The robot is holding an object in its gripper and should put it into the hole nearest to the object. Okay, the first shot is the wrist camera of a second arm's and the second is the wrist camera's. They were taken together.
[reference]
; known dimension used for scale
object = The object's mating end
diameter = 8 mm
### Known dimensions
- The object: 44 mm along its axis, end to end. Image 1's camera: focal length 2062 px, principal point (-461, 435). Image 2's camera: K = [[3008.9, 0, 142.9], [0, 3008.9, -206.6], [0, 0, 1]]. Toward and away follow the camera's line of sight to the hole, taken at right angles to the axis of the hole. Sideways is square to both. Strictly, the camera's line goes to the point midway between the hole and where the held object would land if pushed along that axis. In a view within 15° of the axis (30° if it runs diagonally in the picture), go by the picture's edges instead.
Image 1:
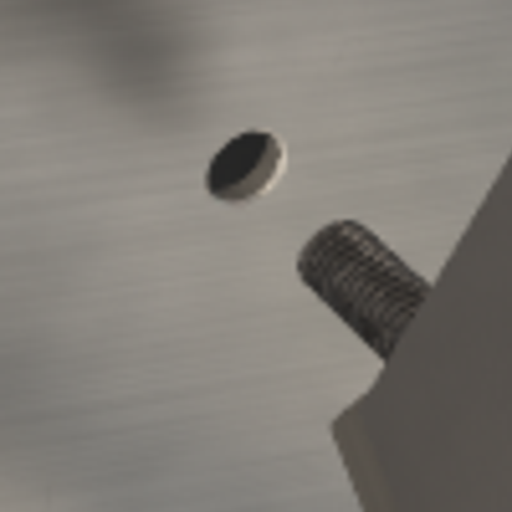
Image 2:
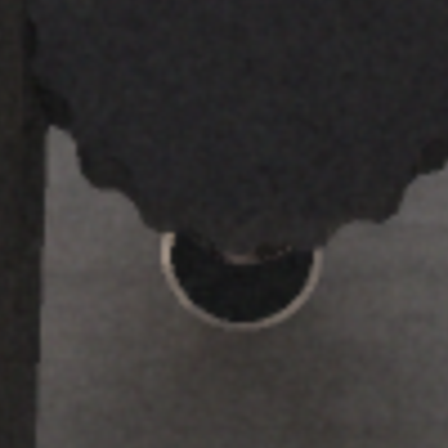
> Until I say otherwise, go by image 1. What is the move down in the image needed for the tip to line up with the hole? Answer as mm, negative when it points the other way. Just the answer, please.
0

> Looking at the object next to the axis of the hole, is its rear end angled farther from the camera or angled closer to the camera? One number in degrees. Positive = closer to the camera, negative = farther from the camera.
0

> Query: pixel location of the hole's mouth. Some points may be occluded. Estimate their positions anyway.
(246, 169)

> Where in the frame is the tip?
(331, 252)

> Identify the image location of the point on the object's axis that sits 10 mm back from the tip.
(389, 306)

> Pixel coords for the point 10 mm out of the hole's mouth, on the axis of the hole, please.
(297, 217)

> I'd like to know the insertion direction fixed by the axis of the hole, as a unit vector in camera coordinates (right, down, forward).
[-0.25, -0.59, 0.77]

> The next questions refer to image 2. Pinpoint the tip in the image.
(245, 192)

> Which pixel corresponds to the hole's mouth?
(242, 248)

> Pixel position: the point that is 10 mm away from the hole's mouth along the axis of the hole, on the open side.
(244, 217)

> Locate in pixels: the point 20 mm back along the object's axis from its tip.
(251, 111)

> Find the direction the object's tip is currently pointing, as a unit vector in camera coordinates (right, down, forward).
[0.02, 0.31, 0.95]

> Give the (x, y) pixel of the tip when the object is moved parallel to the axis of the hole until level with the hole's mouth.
(241, 245)

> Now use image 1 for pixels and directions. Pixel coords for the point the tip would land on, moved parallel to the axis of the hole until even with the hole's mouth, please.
(246, 170)
